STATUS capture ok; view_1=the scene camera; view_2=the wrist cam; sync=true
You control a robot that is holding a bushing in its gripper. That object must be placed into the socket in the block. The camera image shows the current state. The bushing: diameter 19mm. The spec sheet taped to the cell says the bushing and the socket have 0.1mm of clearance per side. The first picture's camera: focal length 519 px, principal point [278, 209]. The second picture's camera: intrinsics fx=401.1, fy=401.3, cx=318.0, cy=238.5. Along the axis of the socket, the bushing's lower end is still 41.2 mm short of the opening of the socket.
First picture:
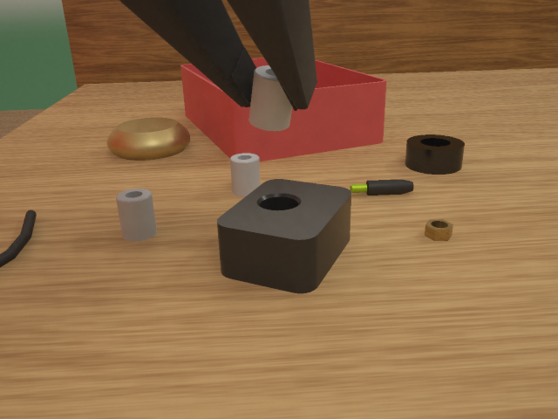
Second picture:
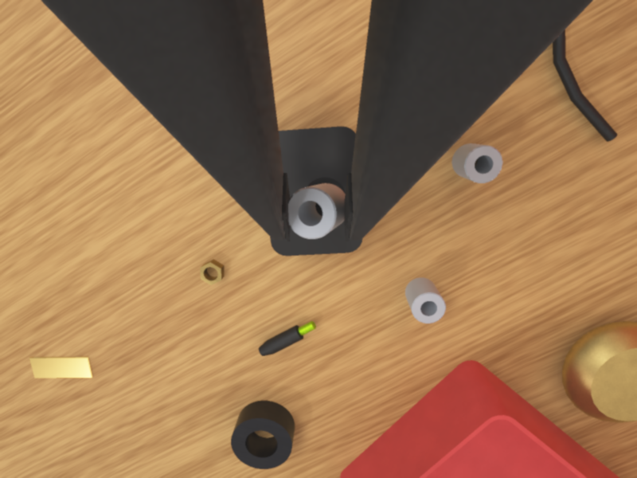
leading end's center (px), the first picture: [269, 122]
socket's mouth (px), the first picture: [279, 201]
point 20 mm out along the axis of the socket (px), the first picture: [278, 163]
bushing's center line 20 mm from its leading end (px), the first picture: [274, 80]
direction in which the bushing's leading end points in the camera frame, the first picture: [-0.13, 0.83, 0.55]
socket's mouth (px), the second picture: [324, 198]
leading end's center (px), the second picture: [326, 206]
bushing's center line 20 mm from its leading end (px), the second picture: [313, 212]
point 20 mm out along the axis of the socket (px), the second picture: [323, 206]
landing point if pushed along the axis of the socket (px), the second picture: [328, 191]
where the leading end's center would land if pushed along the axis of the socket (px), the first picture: [271, 203]
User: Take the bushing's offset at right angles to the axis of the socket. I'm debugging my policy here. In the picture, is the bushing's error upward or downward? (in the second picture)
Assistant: Upward
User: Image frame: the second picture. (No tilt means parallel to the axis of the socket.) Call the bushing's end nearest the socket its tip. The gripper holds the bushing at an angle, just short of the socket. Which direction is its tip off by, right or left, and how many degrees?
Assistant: Right, 12 degrees
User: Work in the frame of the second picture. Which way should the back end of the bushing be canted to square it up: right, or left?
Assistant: It should be canted right.
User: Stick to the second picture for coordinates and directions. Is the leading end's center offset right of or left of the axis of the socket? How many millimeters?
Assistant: right, 1.9 mm
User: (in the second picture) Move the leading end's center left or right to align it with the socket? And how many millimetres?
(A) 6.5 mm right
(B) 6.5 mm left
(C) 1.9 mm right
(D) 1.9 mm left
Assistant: D
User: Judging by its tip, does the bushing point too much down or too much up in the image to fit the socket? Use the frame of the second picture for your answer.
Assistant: down
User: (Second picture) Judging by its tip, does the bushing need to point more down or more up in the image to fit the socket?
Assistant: up
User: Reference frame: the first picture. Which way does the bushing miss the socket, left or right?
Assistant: left
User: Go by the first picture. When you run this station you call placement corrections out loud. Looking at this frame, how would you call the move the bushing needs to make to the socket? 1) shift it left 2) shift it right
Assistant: 2
